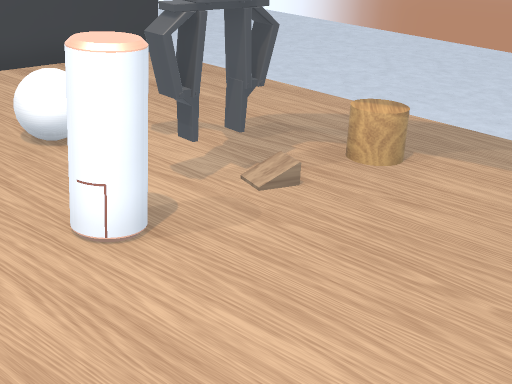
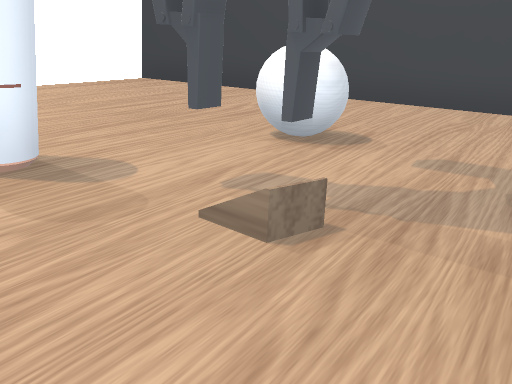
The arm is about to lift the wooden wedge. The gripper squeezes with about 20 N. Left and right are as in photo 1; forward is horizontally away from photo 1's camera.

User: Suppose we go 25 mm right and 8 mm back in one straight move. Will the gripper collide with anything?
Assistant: No
